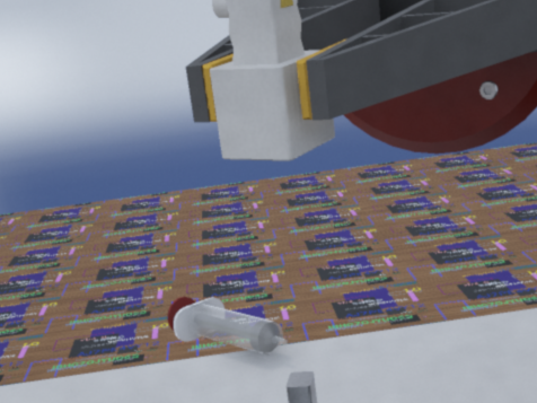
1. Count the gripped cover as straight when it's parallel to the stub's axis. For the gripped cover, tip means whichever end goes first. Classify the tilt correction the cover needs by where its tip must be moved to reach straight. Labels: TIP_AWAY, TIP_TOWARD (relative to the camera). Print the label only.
TIP_TOWARD
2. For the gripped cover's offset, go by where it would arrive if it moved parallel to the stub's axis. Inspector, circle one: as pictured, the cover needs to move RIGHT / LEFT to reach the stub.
Left
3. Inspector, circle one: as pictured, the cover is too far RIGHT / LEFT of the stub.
Right
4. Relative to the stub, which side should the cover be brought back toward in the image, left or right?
Left
